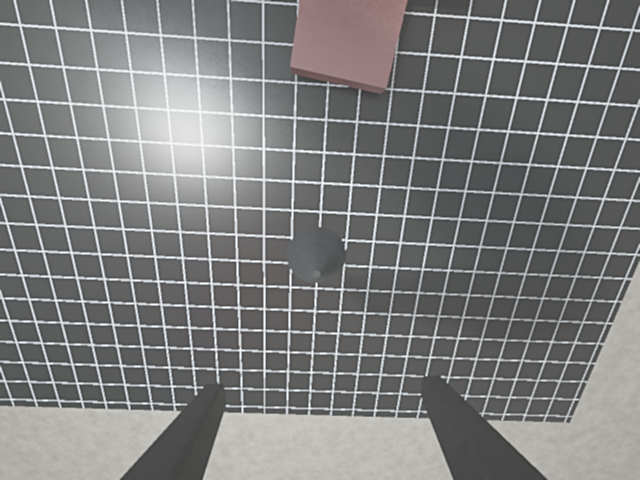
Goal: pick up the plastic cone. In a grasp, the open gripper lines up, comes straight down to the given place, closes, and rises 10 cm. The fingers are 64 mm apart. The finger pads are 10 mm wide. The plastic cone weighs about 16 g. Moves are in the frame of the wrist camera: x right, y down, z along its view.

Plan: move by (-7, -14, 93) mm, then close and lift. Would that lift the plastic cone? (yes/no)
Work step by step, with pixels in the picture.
Open fingertips: (263, 293) and (358, 289)
Their height above the table: 19 mm
Way in: clear.
Between the pads: nothing. They close 3 mm to the side of it.
Answer: no
